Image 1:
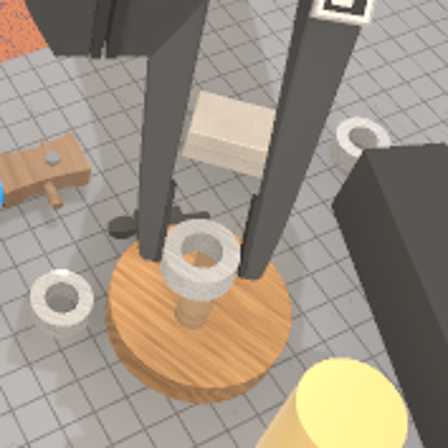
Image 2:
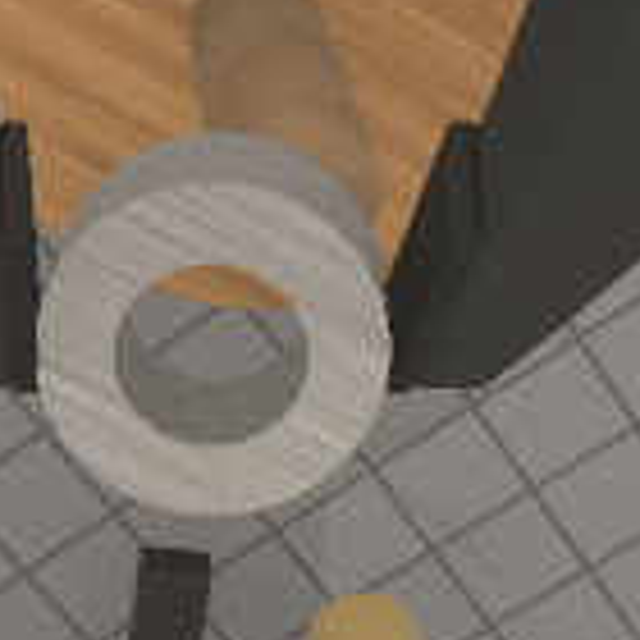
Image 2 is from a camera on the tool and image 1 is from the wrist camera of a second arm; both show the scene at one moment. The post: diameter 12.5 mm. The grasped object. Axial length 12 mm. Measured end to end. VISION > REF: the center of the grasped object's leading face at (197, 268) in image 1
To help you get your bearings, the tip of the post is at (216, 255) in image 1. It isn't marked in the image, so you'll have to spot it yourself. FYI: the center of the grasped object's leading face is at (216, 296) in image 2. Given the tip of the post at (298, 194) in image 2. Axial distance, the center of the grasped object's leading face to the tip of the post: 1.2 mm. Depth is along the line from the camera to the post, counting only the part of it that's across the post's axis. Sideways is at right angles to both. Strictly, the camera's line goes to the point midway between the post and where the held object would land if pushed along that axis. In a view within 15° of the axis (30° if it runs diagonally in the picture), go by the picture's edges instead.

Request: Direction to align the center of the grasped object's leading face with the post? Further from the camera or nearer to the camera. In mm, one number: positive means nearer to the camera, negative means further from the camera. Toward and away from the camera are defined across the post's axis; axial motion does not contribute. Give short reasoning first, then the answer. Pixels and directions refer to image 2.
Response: Image 2: leading end at (216, 296), post at (298, 194)
Image 1: leading end at (197, 268), post at (216, 255)
Let g be the gap along the axis, d the offset away from image 2's camera, and s the offset to the right in image 2
s ≈ -7.5 mm
In image 2 it looks 5.4 mm out along the axis: 0.35 g + 0.94 d + 0.07 s = 5.4
In image 1 it looks -6.6 mm out along the axis: 0.55 g - 0.74 d + 0.4 s = -6.6
Solving: g = 1.3 mm, d = 5.8 mm
So: 5.8
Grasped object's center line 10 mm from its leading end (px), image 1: (201, 252)
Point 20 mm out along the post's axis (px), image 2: (326, 300)
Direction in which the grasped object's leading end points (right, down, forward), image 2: [0.09, -0.55, 0.83]
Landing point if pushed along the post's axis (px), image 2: (215, 290)
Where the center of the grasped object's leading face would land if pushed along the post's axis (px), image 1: (197, 270)

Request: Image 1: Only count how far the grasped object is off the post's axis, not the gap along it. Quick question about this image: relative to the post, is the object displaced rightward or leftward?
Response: It's displaced leftward.
